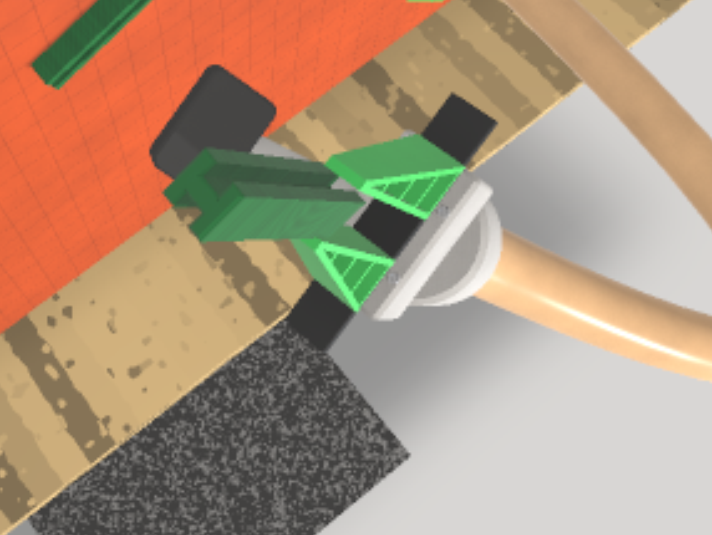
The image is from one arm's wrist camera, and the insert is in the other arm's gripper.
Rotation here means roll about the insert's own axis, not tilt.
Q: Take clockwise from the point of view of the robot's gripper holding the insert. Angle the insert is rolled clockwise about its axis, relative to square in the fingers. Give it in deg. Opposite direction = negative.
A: -12
